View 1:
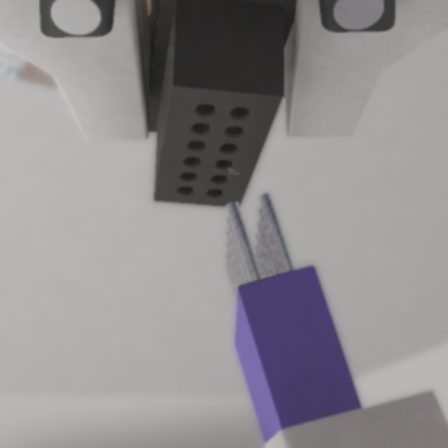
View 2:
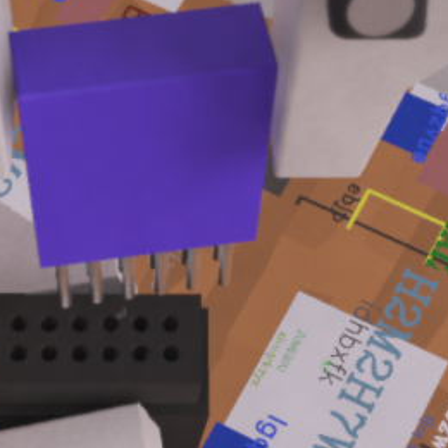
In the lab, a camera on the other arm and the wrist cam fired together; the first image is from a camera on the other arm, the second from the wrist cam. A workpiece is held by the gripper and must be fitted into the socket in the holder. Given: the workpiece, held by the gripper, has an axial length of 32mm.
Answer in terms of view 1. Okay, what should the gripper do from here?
Swing the workpiece's rear end 18° left and 2° closer to the camera, pivoting on its leading end. Turn it 9° clockwise, as seen from its rear end. Move the workpiece 4.1 mm left and 6.1 mm closer to the camera. Then guide it straight in.
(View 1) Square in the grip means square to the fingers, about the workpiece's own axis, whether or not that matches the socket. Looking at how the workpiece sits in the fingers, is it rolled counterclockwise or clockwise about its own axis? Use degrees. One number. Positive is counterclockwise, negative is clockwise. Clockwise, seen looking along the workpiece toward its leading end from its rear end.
+9
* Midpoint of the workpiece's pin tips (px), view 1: (245, 232)
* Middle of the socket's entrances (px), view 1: (210, 155)
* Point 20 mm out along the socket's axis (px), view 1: (205, 331)
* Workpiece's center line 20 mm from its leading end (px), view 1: (298, 398)
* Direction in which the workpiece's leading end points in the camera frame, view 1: [-0.28, -0.94, 0.22]
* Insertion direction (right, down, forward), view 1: [0.03, -0.97, 0.25]
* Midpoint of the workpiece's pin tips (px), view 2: (142, 279)
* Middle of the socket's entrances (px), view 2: (94, 338)
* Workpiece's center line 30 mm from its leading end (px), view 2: (141, 68)
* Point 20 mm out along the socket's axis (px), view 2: (87, 281)
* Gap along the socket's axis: 6.2 mm
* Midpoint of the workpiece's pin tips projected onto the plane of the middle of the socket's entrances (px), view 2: (141, 296)
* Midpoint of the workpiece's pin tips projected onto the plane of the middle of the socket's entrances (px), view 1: (246, 182)
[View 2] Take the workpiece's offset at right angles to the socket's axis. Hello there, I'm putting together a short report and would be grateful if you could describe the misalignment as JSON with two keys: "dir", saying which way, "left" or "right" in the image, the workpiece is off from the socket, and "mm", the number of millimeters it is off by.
{"dir": "right", "mm": 5.6}
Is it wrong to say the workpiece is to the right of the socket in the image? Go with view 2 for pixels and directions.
No
